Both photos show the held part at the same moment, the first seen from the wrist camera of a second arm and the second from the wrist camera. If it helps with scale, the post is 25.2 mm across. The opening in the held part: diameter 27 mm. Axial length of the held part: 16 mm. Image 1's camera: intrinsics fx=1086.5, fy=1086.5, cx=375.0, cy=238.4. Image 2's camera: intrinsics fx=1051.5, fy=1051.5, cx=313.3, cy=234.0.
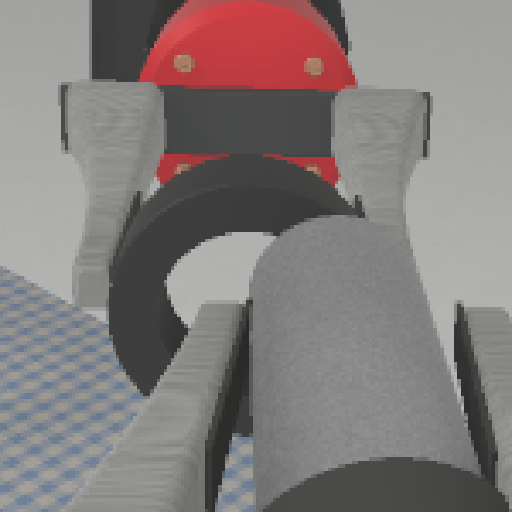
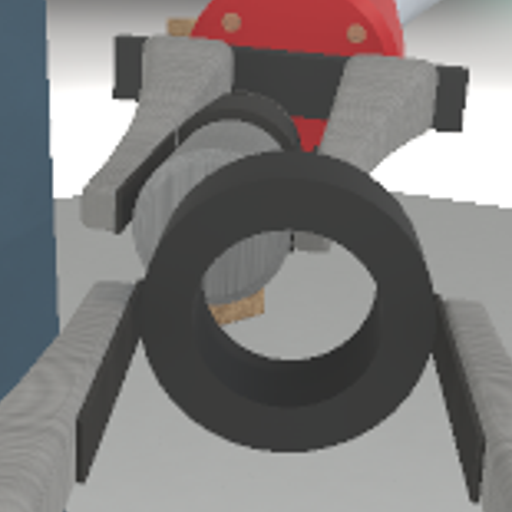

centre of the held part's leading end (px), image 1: (247,315)
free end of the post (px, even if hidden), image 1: (334,286)
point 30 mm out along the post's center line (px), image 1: (320,200)
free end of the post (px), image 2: (211,230)
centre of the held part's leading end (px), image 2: (289,280)
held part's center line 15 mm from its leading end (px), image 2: (287,318)
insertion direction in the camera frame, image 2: [-0.02, -0.19, 0.98]
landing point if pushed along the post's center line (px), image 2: (289,276)
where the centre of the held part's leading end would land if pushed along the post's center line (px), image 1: (248,325)

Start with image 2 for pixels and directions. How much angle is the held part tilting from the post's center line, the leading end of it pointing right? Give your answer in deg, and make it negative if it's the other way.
1

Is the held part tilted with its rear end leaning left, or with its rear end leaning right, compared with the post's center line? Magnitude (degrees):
left, 1°

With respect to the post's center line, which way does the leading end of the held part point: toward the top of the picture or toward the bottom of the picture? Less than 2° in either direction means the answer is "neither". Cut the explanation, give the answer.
up

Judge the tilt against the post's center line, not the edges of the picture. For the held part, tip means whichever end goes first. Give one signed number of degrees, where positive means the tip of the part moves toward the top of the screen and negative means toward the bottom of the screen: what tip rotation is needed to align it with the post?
-8

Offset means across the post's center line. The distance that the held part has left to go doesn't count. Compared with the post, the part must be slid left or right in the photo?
Left

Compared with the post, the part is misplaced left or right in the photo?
Right

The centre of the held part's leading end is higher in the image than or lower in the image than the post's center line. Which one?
lower
